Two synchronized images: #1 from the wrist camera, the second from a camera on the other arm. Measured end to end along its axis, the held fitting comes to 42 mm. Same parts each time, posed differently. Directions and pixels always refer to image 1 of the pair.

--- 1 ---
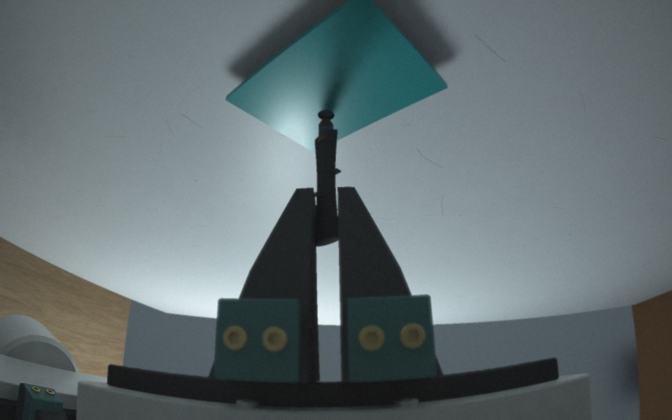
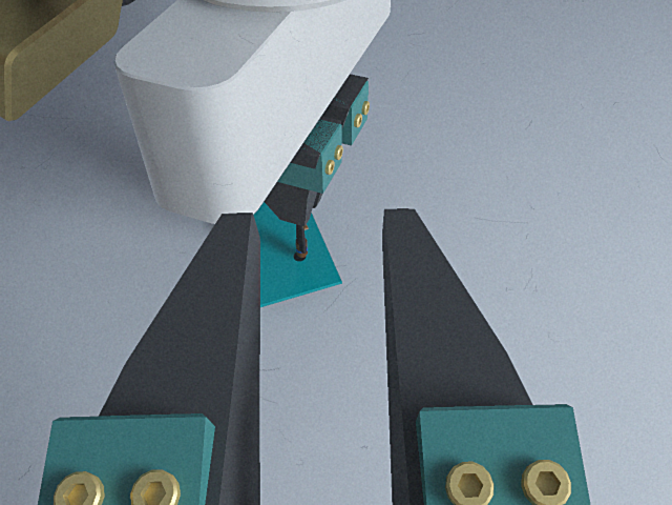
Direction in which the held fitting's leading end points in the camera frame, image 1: [-0.02, -0.89, 0.45]

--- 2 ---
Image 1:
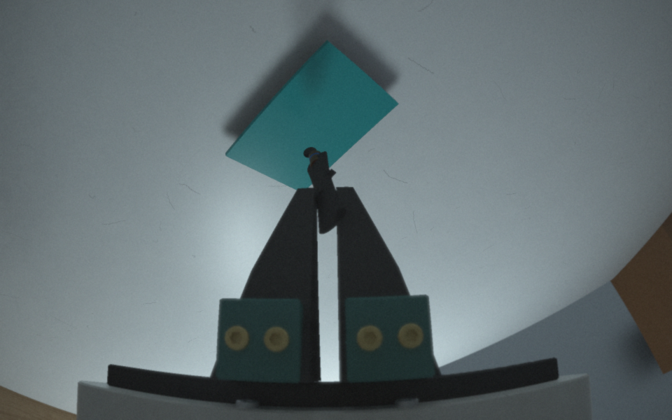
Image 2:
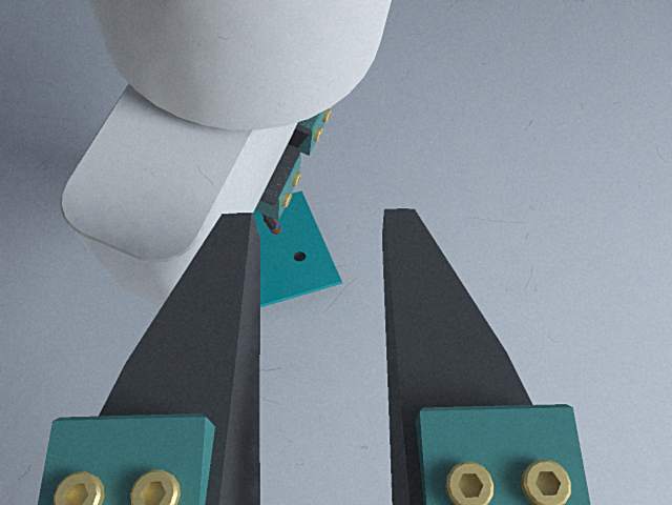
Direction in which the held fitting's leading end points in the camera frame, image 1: [-0.16, -0.53, 0.83]

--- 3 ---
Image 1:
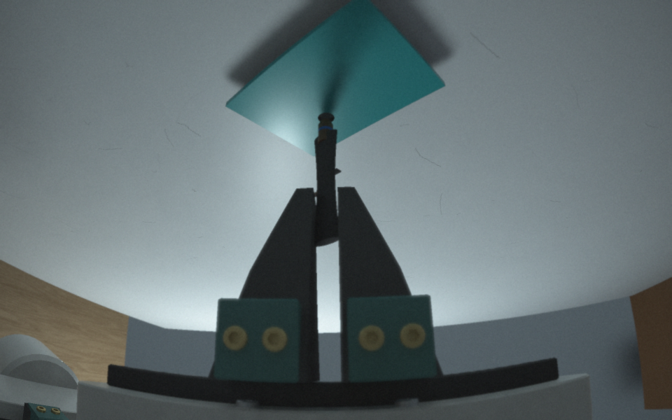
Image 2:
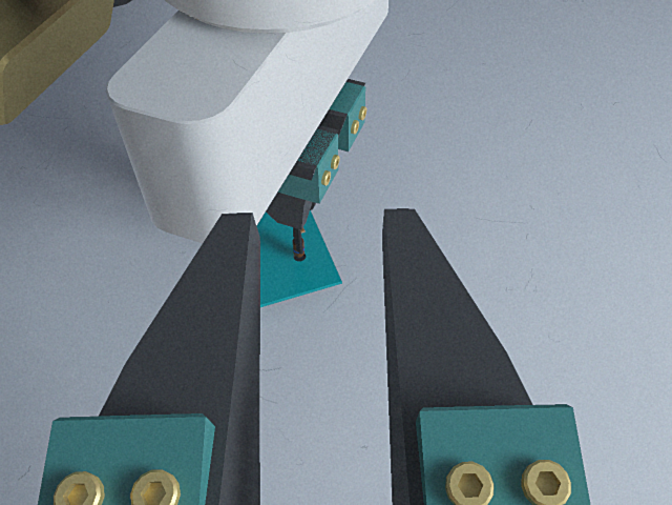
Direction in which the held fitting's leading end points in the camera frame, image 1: [-0.03, -0.89, 0.45]
